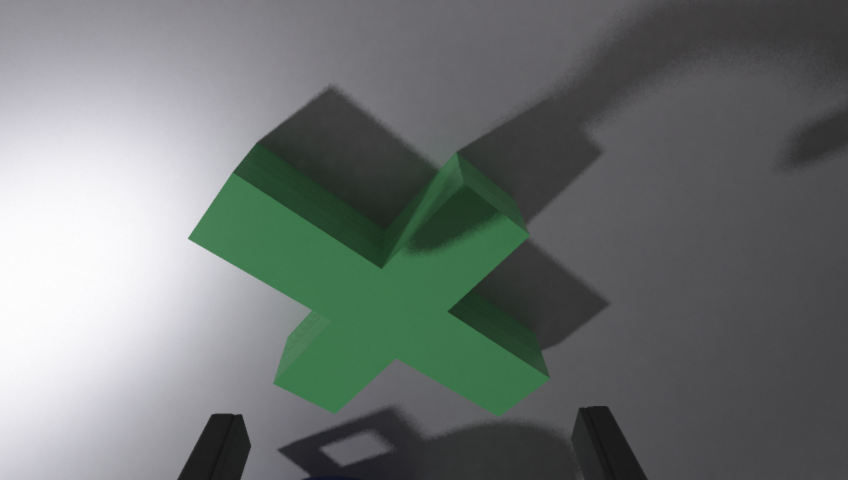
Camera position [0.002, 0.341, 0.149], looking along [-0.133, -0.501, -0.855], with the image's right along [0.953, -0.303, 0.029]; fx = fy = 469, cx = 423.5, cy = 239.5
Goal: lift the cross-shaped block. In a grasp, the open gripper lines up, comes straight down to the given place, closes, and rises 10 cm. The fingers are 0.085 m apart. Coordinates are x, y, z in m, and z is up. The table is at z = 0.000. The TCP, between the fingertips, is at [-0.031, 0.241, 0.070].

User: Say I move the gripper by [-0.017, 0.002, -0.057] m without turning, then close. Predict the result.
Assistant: It's held firmly, and lifts cleanly.
